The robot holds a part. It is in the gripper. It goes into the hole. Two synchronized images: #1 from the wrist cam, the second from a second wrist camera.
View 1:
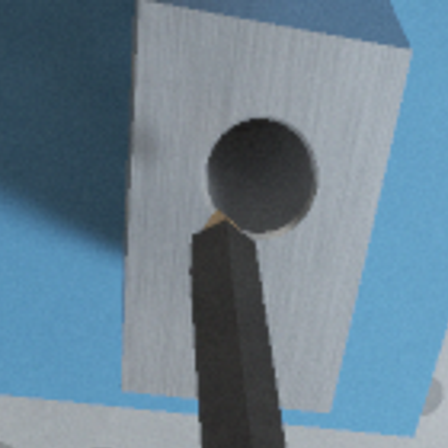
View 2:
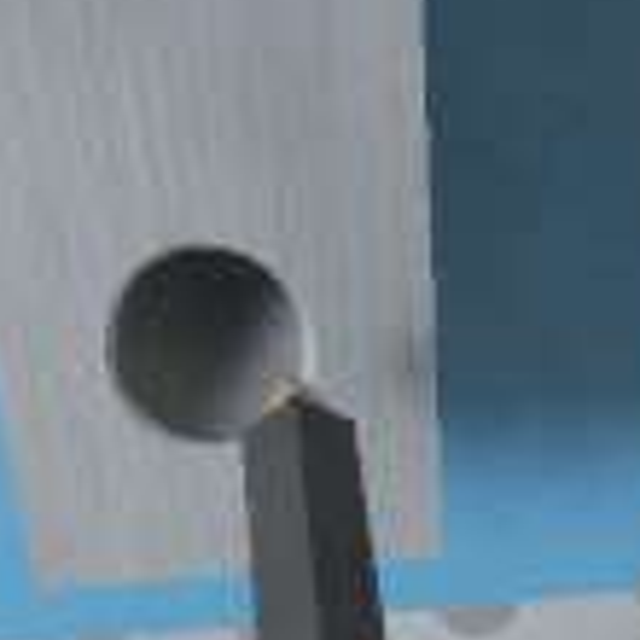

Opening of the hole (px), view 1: (260, 180)
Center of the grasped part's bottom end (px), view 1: (217, 213)
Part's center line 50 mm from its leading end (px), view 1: (240, 427)
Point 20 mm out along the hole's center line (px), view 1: (271, 247)
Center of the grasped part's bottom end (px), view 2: (293, 380)
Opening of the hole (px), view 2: (210, 353)
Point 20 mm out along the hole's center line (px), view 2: (216, 478)
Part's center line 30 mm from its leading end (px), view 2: (316, 591)
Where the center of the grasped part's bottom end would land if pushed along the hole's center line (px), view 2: (287, 327)
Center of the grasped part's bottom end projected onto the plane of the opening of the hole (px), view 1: (214, 184)
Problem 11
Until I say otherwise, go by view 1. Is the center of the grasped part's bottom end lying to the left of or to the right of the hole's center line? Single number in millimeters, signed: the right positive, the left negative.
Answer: -6.5
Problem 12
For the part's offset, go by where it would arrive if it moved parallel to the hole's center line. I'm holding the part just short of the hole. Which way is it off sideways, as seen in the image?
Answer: Left.
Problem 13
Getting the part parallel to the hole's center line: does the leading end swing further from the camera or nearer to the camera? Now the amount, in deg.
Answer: 0°
